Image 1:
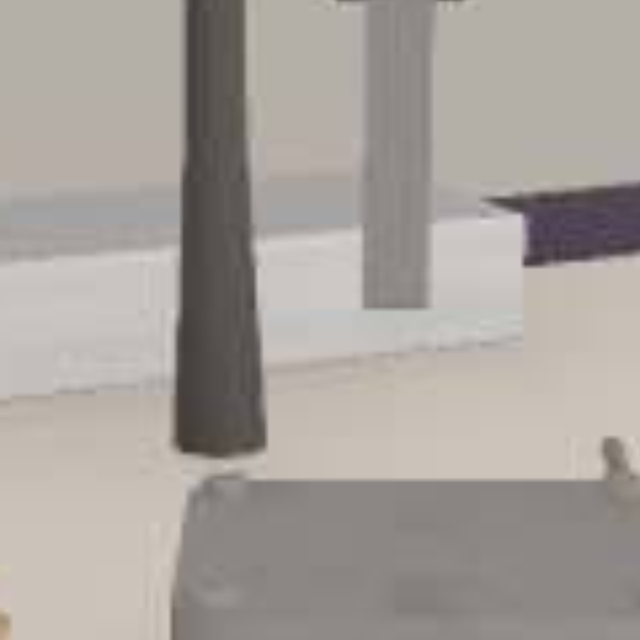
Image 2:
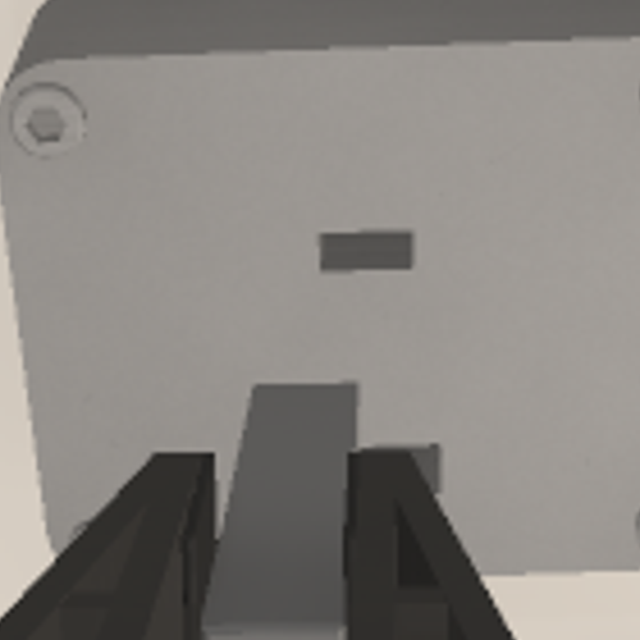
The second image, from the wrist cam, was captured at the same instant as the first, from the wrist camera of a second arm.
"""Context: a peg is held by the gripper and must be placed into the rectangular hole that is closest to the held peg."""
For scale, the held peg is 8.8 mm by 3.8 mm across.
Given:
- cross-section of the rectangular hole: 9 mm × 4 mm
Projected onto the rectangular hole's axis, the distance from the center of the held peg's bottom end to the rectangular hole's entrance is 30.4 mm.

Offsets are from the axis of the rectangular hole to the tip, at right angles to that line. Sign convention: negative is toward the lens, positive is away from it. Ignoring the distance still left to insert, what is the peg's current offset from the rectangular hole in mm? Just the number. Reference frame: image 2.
0.9

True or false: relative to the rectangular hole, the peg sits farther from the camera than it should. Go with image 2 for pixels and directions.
True

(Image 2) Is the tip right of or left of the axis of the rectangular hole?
left

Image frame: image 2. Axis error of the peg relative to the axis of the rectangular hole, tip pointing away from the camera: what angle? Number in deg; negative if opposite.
11.3

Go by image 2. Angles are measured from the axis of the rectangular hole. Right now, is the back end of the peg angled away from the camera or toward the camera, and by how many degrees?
Toward the camera, 11.3 degrees
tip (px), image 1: (395, 308)
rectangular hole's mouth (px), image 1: (425, 523)
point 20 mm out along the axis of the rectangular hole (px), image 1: (429, 383)
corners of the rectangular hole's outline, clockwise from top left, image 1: (392, 518), (456, 519), (458, 528), (393, 528)
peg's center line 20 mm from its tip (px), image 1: (397, 154)
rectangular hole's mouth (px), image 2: (366, 251)
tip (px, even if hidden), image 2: (306, 403)
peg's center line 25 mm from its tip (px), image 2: (294, 496)
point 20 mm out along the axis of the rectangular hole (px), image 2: (365, 342)
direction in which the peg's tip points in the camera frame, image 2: [-0.03, -0.32, 0.95]
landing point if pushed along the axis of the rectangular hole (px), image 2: (315, 257)
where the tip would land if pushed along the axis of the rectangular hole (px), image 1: (390, 524)
